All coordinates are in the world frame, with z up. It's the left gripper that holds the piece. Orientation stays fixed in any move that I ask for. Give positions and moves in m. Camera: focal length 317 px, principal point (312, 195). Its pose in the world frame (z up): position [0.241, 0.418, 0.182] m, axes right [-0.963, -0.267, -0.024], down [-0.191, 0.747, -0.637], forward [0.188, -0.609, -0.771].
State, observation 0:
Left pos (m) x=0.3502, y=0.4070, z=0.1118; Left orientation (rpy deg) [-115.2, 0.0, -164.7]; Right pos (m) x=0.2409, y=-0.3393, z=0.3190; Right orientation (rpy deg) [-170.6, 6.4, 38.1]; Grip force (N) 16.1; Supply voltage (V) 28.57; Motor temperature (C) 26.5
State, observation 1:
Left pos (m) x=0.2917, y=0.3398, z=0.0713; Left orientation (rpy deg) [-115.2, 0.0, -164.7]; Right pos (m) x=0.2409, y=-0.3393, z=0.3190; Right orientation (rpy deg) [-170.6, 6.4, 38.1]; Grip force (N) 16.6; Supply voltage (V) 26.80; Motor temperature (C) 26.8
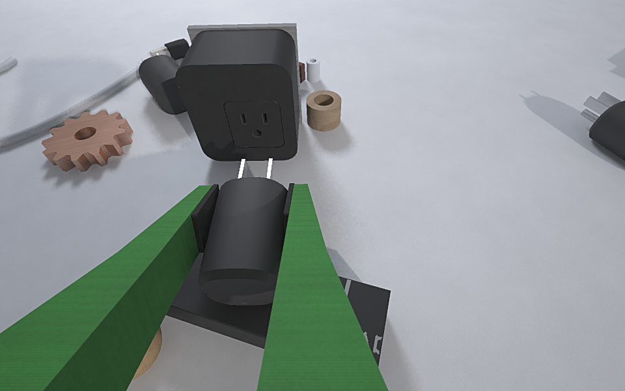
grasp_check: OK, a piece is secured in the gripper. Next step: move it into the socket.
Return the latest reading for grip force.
16.6 N
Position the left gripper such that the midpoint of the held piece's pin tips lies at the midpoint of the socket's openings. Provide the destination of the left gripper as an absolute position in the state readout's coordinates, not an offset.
x=0.3120, y=0.2988, z=0.0633
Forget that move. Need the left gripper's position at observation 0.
x=0.3502, y=0.4070, z=0.1118
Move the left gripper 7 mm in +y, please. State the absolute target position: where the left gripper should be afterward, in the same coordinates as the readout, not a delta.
x=0.2917, y=0.3468, z=0.0713
